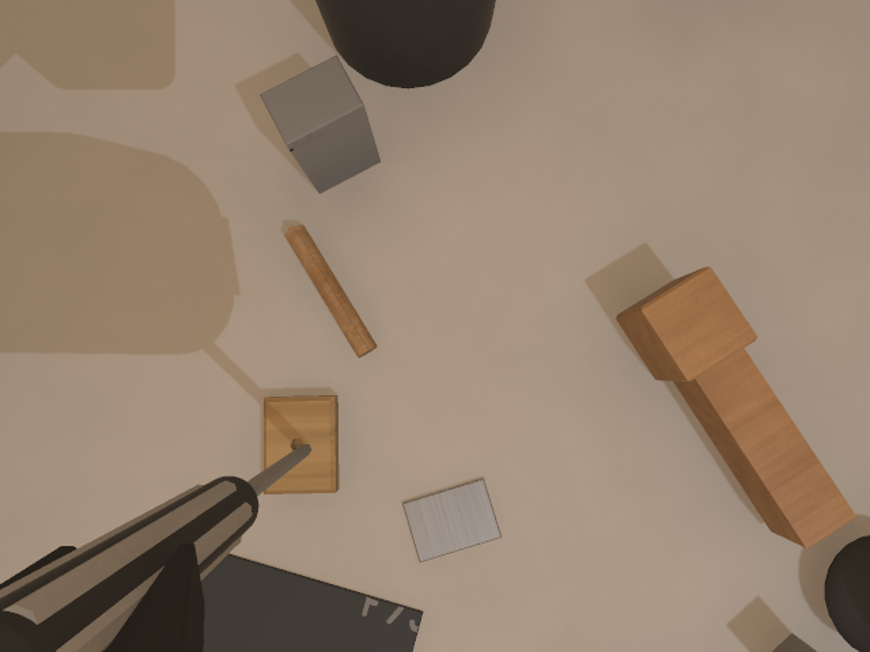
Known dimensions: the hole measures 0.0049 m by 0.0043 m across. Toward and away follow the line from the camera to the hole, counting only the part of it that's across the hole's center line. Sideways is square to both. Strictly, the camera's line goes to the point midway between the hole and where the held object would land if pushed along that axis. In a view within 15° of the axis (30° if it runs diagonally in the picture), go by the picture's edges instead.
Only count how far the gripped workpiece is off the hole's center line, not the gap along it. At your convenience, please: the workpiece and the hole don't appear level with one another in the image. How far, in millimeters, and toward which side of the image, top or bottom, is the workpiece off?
Toward the bottom, 2.7 mm
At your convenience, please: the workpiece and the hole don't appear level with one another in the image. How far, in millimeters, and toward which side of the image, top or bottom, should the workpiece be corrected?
Toward the top, 2.7 mm
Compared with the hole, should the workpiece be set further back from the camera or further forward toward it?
Further back
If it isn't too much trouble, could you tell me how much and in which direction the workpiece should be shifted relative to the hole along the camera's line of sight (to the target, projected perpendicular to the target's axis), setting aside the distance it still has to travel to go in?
2.7 mm away from the camera
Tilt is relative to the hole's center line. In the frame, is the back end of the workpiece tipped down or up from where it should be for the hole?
down
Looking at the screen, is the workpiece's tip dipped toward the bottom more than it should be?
No
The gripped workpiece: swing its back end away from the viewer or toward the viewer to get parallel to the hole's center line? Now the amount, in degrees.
away, 2.3 degrees
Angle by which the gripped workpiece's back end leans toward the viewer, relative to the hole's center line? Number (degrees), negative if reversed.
2.3
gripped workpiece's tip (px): (306, 449)
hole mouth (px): (296, 445)
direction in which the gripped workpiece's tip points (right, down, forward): [-0.03, 0.08, 1.00]
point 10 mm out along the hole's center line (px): (289, 449)
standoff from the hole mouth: 1.3 mm
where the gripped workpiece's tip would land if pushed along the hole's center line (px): (306, 448)
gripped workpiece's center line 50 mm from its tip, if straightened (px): (258, 475)
